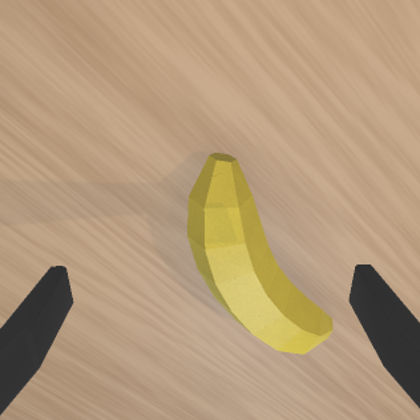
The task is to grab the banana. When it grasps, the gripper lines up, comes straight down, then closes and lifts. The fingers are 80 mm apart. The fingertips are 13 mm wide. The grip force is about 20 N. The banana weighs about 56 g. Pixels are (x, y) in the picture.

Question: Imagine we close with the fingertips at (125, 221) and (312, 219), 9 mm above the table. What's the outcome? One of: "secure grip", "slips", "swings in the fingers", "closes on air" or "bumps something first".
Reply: secure grip
